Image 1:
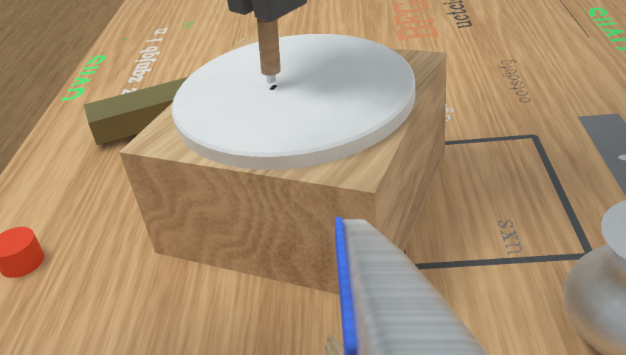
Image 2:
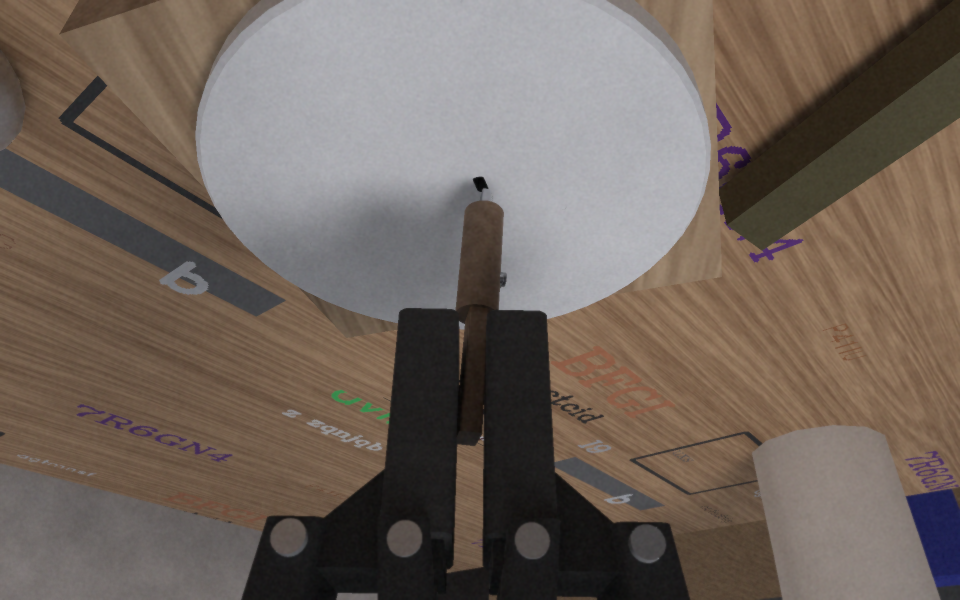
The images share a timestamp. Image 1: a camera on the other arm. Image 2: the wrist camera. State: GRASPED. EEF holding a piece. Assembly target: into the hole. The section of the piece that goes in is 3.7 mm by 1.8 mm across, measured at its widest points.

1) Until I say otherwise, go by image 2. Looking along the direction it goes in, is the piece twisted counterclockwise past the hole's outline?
No.
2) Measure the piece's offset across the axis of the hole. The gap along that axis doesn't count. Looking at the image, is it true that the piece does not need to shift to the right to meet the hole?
Yes
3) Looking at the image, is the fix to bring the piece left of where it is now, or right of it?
The fix is to bring it left.
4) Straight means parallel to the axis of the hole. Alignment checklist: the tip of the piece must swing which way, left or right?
left
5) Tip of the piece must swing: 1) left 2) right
1
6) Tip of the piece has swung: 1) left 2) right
2
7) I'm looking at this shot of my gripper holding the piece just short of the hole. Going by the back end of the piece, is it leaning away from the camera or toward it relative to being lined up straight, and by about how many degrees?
Away from the camera, 4.3°
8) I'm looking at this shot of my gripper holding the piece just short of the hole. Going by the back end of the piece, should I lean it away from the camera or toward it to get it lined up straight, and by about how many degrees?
Toward the camera, 4.3°
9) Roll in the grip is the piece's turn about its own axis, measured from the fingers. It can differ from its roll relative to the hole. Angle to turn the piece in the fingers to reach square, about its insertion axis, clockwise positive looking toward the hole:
-9.0°
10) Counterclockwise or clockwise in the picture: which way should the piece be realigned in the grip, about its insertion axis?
counterclockwise
